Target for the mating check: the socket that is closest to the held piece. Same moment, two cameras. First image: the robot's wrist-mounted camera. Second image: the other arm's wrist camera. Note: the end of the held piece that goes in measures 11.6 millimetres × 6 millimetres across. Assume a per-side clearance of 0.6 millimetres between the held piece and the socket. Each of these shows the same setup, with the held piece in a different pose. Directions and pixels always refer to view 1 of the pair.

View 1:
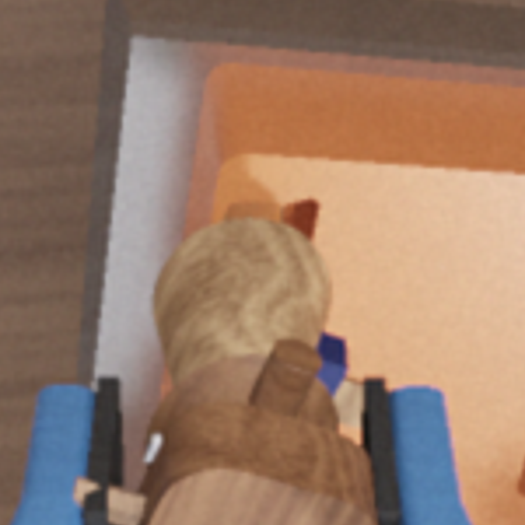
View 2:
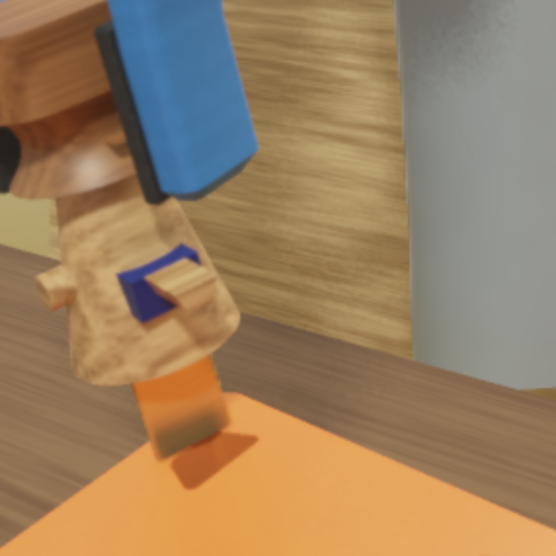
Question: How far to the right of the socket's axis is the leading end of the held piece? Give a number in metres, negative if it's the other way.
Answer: -0.0050
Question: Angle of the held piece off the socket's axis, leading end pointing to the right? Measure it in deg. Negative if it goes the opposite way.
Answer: 5

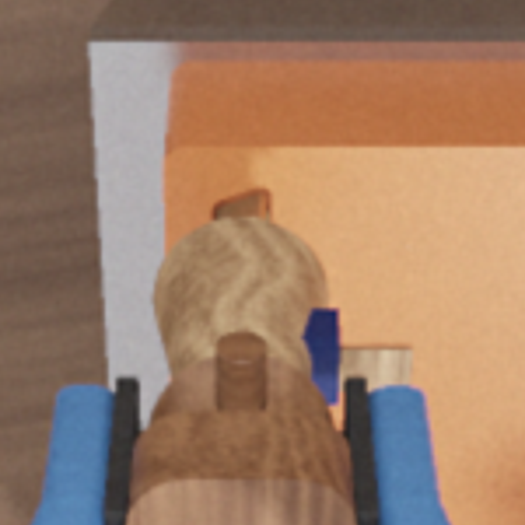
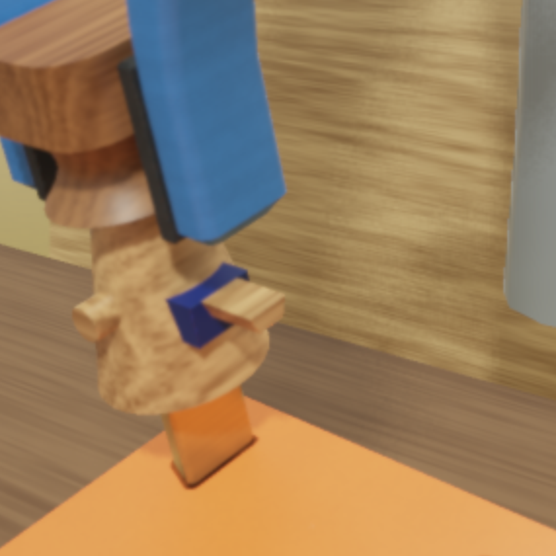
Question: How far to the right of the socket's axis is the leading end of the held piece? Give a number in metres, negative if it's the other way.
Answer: 0.0000
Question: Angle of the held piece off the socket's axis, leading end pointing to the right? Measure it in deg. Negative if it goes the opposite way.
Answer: 0

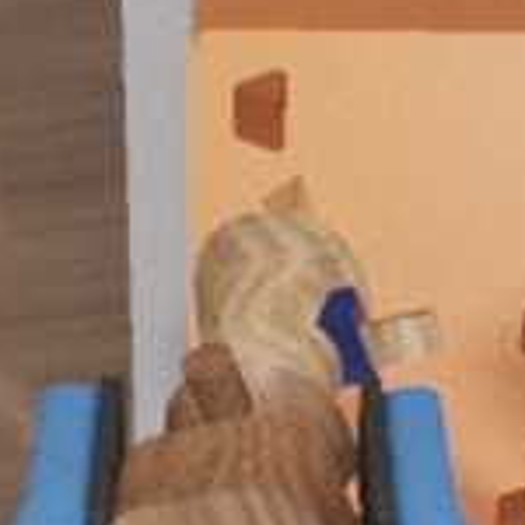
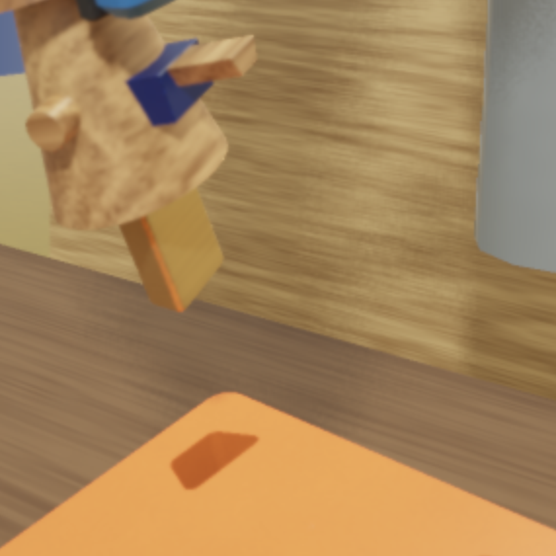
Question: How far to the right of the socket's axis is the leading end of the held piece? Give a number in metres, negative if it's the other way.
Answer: 0.0039
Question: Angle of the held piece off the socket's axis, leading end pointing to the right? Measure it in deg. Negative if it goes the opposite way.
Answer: 6

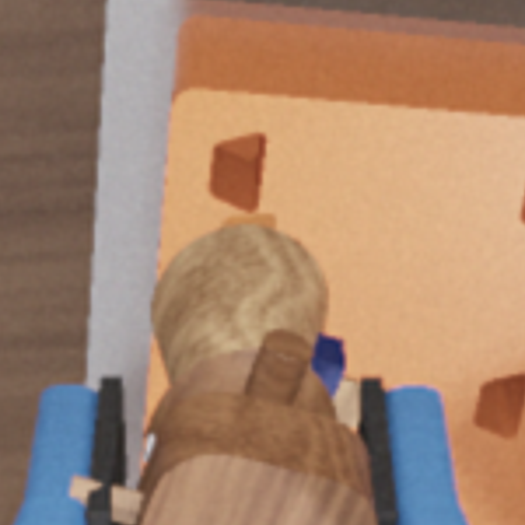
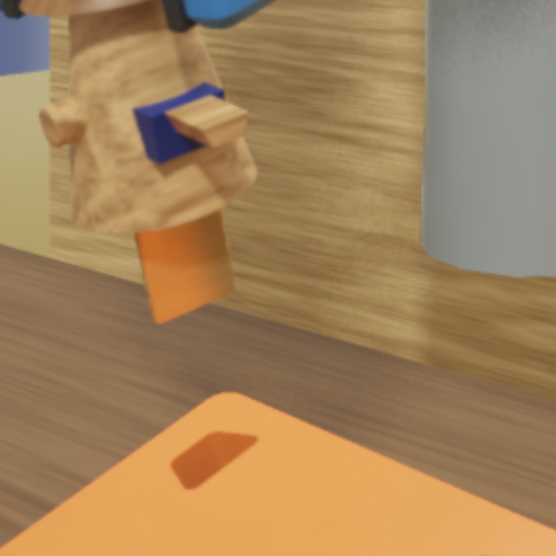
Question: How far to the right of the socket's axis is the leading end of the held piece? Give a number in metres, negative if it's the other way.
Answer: 0.0004
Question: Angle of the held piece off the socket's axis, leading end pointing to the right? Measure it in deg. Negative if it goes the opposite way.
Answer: 0

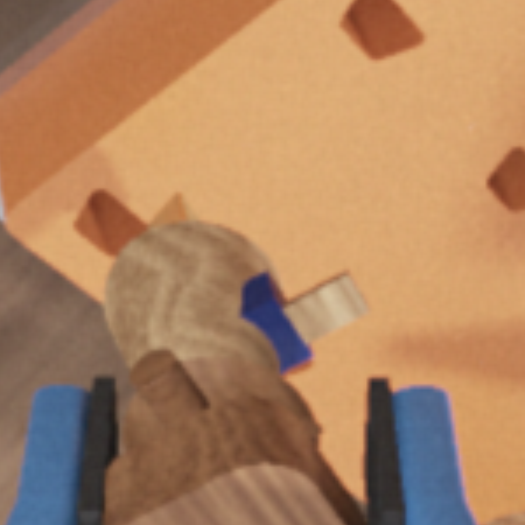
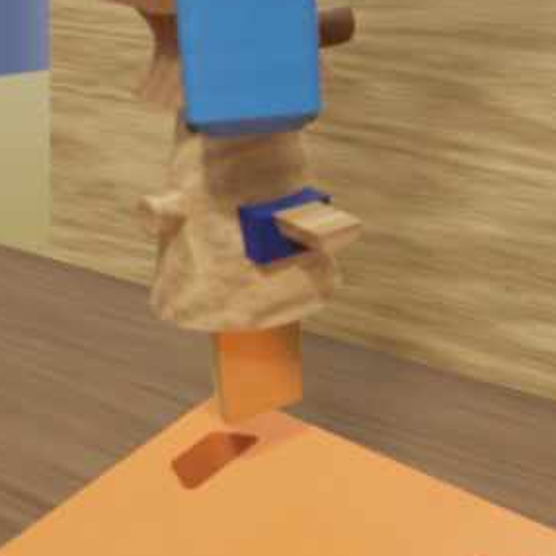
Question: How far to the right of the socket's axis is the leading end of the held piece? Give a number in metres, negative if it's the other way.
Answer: 0.0083
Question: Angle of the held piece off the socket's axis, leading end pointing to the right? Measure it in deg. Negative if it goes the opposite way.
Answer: 3

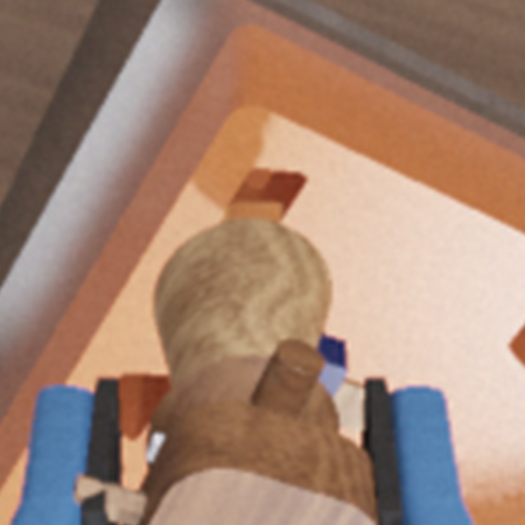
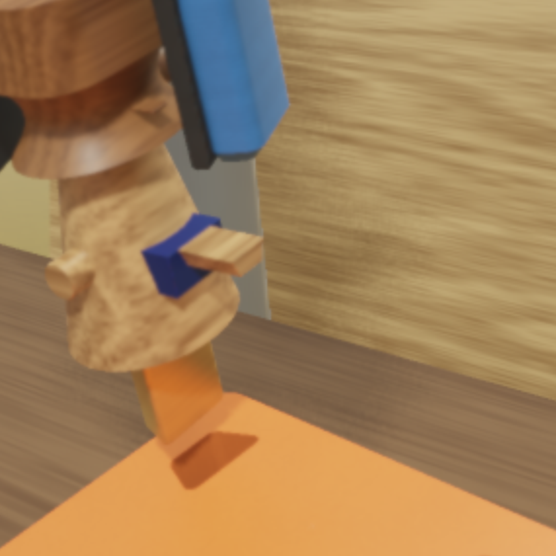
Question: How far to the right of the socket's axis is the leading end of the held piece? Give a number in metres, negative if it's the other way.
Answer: -0.0024
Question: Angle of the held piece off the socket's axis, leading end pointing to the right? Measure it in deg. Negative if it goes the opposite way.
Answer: 0
